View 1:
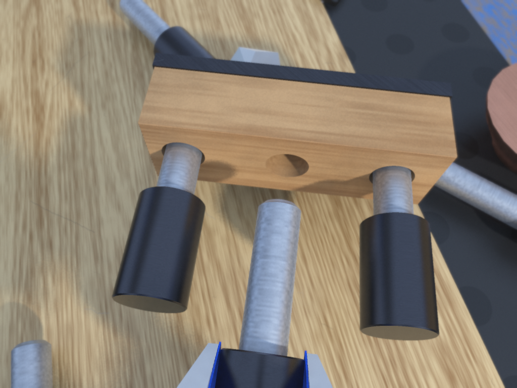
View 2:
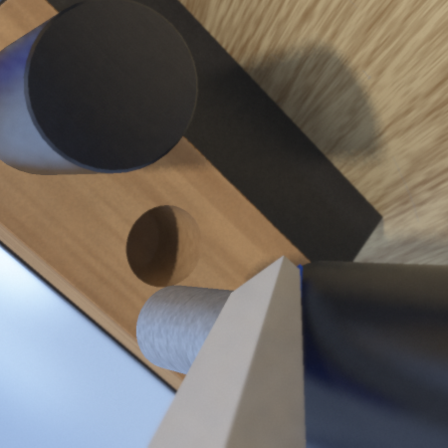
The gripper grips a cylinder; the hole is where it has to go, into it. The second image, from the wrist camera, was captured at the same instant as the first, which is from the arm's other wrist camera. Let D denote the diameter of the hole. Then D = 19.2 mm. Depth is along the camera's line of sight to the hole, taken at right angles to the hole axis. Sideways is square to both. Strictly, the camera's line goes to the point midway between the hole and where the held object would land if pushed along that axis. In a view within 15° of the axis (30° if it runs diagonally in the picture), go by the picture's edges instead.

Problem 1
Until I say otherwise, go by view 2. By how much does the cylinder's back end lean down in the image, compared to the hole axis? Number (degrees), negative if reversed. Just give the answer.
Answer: -4.3
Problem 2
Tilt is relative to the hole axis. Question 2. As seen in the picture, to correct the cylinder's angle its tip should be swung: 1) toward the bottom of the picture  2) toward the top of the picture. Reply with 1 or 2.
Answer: 2
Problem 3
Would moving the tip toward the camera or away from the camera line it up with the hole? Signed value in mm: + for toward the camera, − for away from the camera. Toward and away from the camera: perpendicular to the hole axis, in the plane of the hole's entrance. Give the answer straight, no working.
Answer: -4.9
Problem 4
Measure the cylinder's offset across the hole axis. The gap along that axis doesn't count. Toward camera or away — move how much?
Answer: 4.9 mm away from the camera.
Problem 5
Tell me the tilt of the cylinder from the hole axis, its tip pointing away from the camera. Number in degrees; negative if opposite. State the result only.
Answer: -3.1
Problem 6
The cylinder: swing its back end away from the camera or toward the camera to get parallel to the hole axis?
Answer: toward
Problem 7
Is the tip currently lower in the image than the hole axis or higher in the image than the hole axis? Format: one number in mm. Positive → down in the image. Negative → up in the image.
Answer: 15.9
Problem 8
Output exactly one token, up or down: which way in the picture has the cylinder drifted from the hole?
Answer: down
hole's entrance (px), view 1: (286, 166)
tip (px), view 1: (280, 205)
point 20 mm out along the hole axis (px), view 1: (283, 206)
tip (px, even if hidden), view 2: (169, 325)
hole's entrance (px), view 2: (165, 245)
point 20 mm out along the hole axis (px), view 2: (199, 251)
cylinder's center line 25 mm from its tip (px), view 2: (231, 336)
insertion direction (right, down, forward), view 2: [-0.54, 0.12, 0.83]
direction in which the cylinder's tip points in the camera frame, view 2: [-0.60, 0.16, 0.78]
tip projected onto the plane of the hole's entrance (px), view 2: (124, 308)
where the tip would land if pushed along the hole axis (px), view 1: (285, 144)
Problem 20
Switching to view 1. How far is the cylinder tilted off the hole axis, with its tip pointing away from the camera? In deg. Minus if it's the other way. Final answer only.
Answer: -5.1
